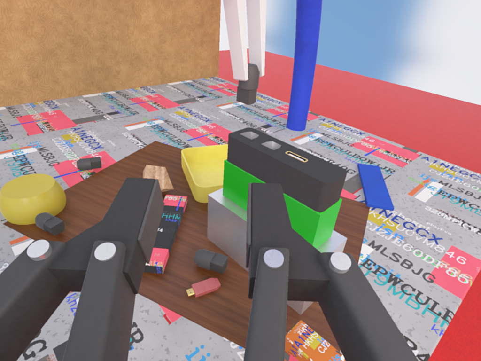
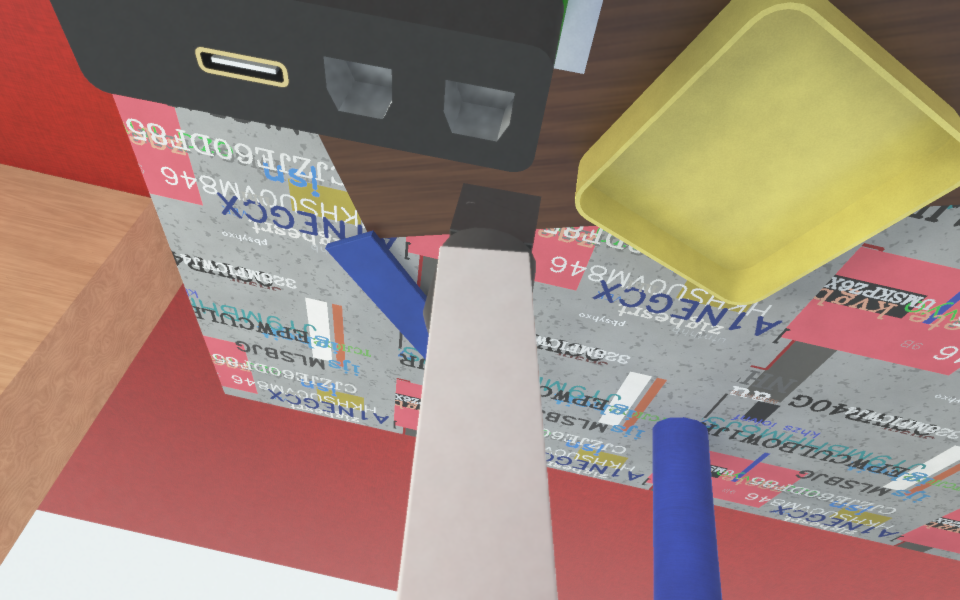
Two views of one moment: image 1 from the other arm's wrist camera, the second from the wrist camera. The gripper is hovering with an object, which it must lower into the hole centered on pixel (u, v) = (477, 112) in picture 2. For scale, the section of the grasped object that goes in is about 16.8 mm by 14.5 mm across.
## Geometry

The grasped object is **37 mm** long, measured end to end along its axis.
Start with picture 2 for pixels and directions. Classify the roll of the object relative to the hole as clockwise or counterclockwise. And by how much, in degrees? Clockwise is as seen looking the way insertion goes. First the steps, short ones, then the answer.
Across its tip, its midline runs from (461, 207) to (536, 220)
Matched to the hole, that would run from (461, 206) to (536, 221)
So it's rolled about 2° counterclockwise
=> counterclockwise, 2 degrees

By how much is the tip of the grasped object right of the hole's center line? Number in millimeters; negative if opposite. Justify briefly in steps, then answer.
Tip at (499, 214), hole at (477, 112)
Gap along the axis ≈ 32.8 mm
Pushed straight in, it lands at (518, 128)
Its miss has a component of 44.0 px right
Scale that way ≈ 3.95 px/mm
Offset = 44.0 / 3.95 = 11.1 mm
=> 11.1

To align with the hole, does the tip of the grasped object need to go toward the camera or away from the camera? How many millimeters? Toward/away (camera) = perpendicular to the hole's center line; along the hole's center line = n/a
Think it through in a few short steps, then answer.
Picture 2: tip at (499, 214), hole at (477, 112)
Picture 1: tip at (246, 101), hole at (250, 135)
Let g be the gap along the axis, d the offset away from picture 2's camera, and s the offset to the right in picture 2
s ≈ 11.1 mm
In picture 2 it looks 18.9 mm out along the axis: 0.57 g + 0.82 d - 0.05 s = 18.9
In picture 1 it looks 33.6 mm out along the axis: 0.92 g + 0.27 d + 0.29 s = 33.6
Solving: g = 32.7 mm, d = 1.0 mm
=> toward, 1.0 mm
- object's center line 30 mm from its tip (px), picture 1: (249, 71)
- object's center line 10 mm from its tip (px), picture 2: (491, 246)
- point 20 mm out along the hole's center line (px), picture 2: (462, 161)
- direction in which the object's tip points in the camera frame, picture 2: [0.17, -0.76, 0.63]
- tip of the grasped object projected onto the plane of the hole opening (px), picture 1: (244, 131)

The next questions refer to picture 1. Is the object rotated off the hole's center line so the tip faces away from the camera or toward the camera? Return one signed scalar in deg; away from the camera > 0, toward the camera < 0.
0
